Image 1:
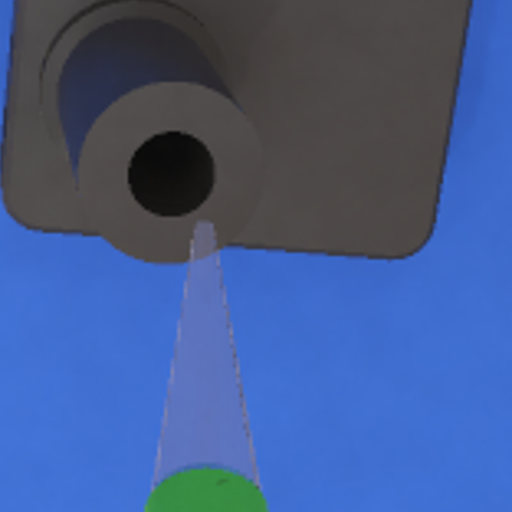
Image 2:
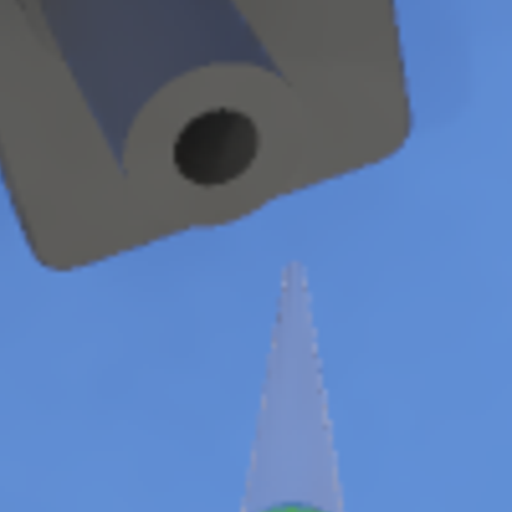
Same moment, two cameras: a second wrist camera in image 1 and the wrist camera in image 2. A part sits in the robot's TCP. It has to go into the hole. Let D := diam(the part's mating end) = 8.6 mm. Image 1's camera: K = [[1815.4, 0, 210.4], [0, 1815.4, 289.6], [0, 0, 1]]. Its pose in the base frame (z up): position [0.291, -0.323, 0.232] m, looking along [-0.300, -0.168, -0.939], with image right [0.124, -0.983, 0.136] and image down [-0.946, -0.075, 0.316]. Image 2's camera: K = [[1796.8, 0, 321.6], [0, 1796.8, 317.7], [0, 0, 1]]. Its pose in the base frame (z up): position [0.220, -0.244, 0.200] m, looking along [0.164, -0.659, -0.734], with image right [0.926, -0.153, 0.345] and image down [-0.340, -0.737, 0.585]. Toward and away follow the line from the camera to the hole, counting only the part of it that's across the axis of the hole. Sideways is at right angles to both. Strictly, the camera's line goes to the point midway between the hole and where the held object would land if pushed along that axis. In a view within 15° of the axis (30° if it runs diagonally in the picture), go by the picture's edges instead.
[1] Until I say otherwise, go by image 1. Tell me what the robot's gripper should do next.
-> Swing the part's tail end 13.8 degrees to the right and 14.4 degrees toward the viewer, pivoting on its tip. Shift the part 0.7 mm to the left. Then guide it straight in.

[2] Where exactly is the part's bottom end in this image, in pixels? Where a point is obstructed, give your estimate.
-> [204, 228]

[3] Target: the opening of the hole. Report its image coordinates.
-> [171, 174]

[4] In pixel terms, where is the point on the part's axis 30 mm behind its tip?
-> [205, 448]

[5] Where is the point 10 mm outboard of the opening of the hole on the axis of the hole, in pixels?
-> [183, 200]

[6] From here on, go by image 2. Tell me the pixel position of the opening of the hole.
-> [216, 147]

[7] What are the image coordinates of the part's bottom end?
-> [294, 269]

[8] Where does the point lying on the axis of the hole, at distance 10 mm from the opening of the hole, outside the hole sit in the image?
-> [247, 200]

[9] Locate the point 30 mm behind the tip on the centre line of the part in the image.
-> [293, 487]

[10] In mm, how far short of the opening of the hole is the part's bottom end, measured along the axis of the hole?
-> 21.8 mm

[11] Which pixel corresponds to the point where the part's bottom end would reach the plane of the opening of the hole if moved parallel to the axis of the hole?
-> [223, 148]

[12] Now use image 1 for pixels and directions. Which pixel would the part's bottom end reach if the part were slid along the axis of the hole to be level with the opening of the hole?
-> [176, 168]

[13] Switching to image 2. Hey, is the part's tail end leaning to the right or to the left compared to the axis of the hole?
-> Left

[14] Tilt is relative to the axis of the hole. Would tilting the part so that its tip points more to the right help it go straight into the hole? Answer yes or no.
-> no
